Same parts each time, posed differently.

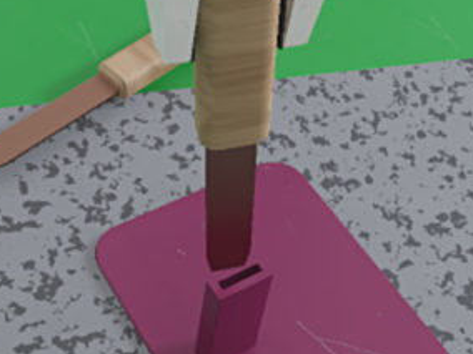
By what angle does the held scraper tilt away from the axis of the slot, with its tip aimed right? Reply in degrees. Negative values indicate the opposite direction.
4.6

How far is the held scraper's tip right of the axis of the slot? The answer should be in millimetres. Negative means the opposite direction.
-4.0

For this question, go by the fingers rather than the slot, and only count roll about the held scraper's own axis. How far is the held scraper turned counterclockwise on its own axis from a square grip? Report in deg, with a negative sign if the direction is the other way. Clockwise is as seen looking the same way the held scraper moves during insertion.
-5.5

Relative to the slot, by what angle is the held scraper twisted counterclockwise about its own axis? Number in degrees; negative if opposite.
-18.9

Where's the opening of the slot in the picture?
(240, 276)

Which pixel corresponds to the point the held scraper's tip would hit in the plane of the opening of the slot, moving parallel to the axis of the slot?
(225, 279)

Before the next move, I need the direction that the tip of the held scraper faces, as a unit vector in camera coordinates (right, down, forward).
[-0.01, 0.67, 0.75]

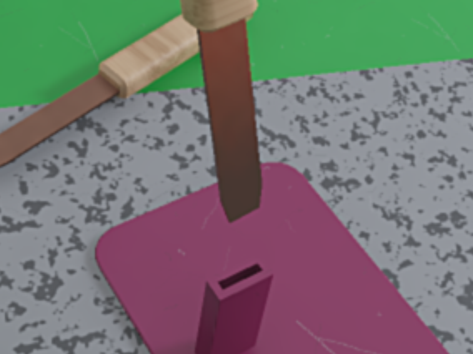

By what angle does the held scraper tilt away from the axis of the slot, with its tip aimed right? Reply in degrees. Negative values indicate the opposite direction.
13.2

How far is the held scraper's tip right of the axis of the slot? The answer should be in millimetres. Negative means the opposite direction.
-2.4

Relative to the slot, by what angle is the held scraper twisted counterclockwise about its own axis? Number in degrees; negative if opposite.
1.0

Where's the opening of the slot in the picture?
(240, 276)

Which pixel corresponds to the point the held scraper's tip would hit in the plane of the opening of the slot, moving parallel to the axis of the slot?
(232, 273)

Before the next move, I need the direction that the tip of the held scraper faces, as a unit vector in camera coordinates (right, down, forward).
[0.10, 0.82, 0.57]
